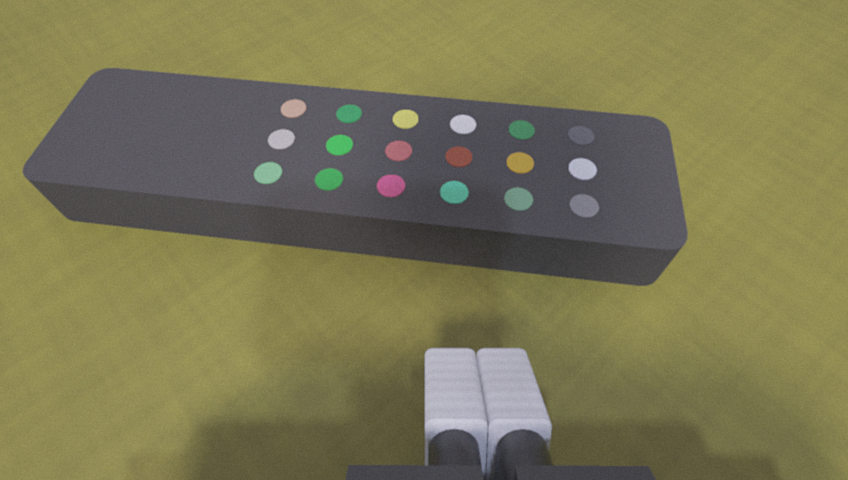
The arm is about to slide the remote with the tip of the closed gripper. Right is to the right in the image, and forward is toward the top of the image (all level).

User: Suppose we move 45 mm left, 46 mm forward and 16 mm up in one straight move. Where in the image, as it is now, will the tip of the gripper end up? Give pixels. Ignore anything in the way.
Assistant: (273, 179)

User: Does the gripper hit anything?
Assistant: No.

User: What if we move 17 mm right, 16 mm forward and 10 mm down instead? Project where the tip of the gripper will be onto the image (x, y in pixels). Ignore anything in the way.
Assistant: (539, 344)

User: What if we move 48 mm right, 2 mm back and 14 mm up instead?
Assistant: (745, 392)
